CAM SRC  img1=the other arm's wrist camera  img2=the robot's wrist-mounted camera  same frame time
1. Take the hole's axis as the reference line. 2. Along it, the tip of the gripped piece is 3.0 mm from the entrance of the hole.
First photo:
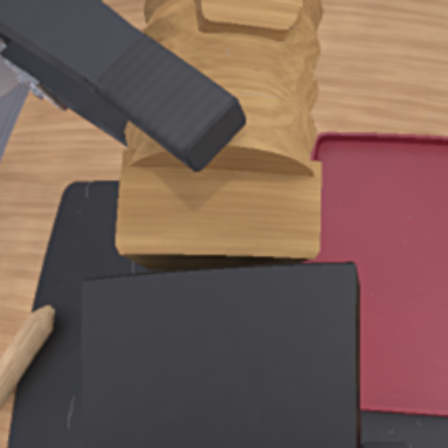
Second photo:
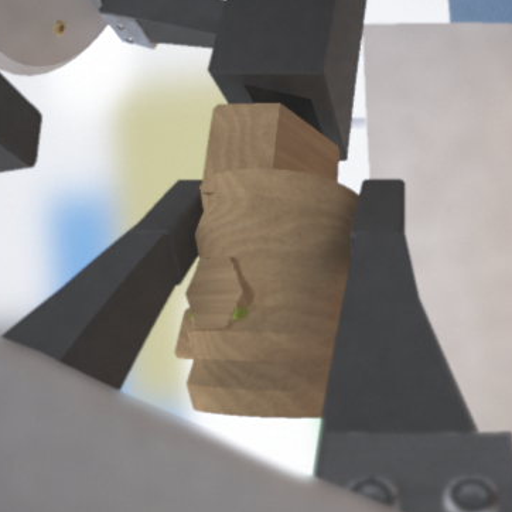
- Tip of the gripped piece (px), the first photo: [214, 262]
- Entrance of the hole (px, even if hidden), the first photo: [230, 279]
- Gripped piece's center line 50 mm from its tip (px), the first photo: [232, 17]
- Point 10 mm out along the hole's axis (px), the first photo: [232, 221]
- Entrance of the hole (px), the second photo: [291, 123]
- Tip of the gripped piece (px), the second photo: [288, 130]
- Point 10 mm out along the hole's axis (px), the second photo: [285, 167]
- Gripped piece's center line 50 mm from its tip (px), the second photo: [274, 381]
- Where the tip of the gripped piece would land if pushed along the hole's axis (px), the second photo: [290, 117]
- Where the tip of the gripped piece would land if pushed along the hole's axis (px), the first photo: [214, 280]
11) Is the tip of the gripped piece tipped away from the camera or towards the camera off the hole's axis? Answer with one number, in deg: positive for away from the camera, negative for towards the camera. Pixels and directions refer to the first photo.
-3
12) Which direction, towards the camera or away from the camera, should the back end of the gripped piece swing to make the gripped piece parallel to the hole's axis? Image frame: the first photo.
Towards
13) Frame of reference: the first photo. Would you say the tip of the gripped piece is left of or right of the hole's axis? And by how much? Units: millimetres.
Left, 2.8 mm
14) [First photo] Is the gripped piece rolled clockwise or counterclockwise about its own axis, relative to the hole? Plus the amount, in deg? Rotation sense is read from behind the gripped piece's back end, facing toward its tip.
Counterclockwise, 23°
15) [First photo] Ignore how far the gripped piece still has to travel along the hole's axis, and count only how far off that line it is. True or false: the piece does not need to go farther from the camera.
True
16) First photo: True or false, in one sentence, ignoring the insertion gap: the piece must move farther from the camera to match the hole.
False, it must not move farther from the camera.
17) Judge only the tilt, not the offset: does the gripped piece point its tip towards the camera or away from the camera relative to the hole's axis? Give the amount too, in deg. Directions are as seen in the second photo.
Away, 1°
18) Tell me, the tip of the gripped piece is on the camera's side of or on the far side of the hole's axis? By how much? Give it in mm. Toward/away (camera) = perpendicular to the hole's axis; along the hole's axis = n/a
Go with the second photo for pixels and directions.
Camera's side, 2.9 mm
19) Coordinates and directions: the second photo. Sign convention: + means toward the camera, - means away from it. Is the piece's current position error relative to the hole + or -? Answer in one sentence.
The error is +.
